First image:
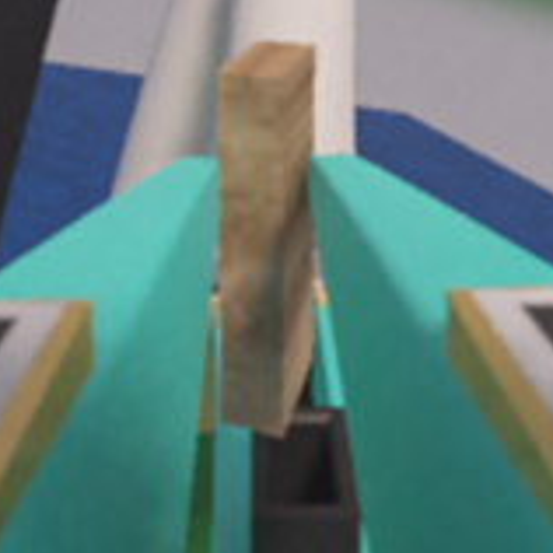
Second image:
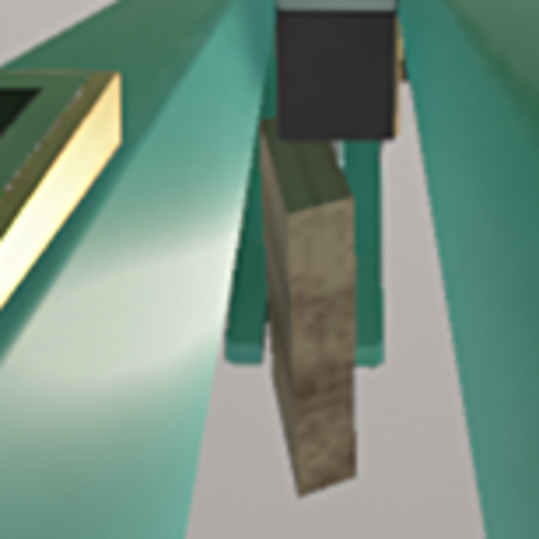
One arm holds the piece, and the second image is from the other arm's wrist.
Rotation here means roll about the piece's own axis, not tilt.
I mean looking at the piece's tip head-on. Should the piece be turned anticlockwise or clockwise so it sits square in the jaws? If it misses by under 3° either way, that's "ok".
Clockwise
